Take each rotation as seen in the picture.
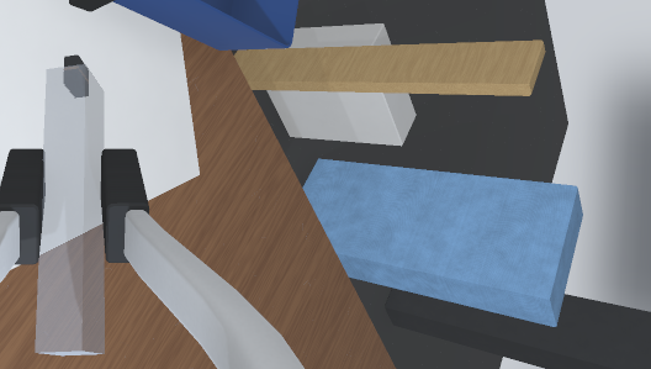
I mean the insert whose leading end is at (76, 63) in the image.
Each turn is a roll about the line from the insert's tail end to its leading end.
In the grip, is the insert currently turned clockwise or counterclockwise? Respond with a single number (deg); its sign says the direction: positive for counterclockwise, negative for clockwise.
19

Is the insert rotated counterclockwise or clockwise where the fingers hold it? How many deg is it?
Counterclockwise, 19°
